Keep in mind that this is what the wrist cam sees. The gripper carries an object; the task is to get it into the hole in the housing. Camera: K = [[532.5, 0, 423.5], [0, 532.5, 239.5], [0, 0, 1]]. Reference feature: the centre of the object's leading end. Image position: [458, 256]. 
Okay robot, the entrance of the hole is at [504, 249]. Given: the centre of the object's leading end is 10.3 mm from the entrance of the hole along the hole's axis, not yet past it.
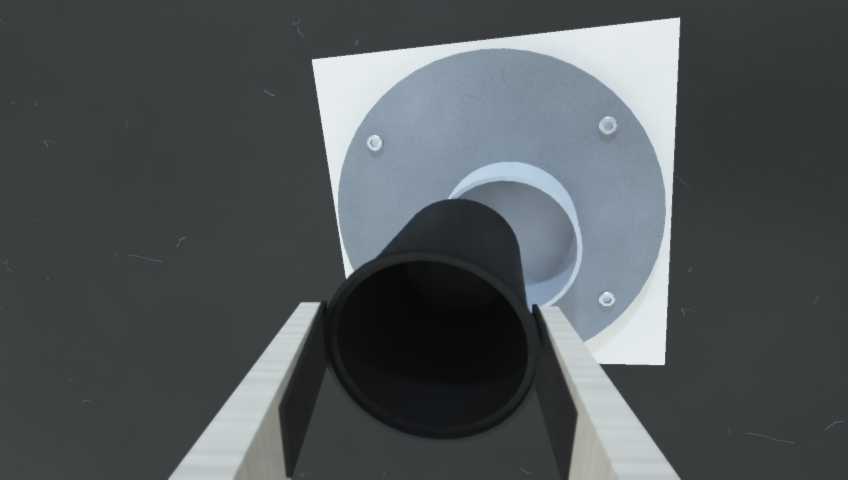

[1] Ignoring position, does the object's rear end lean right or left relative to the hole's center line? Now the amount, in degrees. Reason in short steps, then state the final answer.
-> Leading end at [458, 256]
30 mm back along its center line: [442, 307]
If it were straight, that would be at [440, 301]
The difference has a component of 3.8 px right
At about 4.31 px/mm, that's 3.8 / 4.31 = 0.9 mm
Its rear end leans asin(0.9 / 30) = 2° that way, so its leading end points left
So: 2° right

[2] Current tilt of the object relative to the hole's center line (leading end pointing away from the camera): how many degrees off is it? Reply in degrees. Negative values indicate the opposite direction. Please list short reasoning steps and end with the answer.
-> If it were straight, the object would be seen about 22° from end-on
It's seen about 25° from end-on
Its rear end leans 25 - 22 = 3° away from the camera, so its leading end points towards the camera
So: -3

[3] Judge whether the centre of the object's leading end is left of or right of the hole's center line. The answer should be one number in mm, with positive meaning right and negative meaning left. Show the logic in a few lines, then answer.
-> Leading end at [458, 256], hole at [504, 249]
Gap along the axis ≈ 10.3 mm
Pushed straight in, it lands at [463, 244]
Its miss has a component of 40.5 px left
Scale that way ≈ 3.35 px/mm
Offset = 40.5 / 3.35 = 12.1 mm
So: -12.1
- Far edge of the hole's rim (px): [485, 310]
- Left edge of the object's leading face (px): [400, 240]
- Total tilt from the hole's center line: 3°
